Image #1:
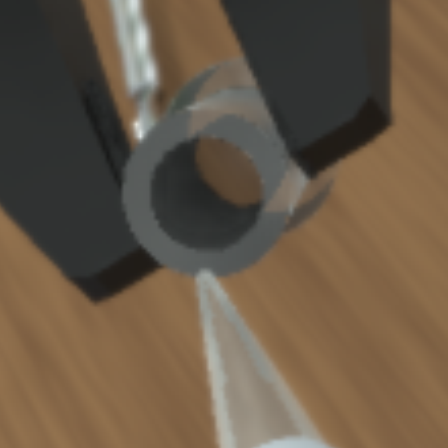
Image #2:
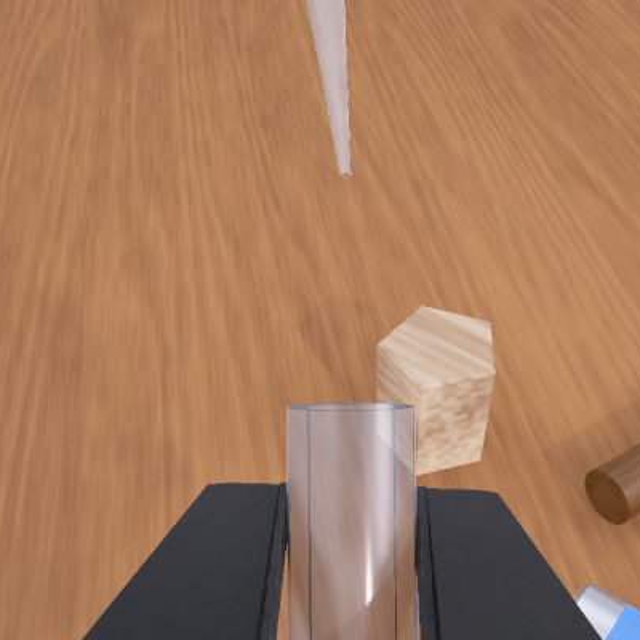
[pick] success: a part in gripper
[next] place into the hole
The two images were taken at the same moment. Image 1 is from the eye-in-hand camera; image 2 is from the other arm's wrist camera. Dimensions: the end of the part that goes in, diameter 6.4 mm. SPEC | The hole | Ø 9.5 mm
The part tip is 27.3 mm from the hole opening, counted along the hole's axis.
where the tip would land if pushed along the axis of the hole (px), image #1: (235, 234)
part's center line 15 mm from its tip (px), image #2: (333, 69)
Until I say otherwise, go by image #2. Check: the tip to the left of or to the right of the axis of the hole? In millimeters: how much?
0.3 mm left
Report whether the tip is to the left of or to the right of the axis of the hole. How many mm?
0.3 mm left
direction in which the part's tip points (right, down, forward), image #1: [-0.19, -0.39, 0.90]
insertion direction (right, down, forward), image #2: [0.01, 1.00, -0.03]
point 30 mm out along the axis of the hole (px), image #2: (347, 138)
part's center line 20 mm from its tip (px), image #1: (241, 375)
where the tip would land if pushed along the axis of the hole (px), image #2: (347, 409)
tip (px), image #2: (345, 175)
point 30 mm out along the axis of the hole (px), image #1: (165, 235)
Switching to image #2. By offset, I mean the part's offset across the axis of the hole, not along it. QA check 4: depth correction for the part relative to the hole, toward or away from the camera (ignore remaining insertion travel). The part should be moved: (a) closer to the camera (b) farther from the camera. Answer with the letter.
a
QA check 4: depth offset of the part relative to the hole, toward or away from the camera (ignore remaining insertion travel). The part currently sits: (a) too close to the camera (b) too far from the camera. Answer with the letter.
b
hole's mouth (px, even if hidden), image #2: (350, 407)
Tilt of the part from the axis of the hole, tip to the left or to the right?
right
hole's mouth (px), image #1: (206, 194)
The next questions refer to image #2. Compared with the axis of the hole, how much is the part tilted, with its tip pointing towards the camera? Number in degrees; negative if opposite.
14
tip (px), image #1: (205, 278)
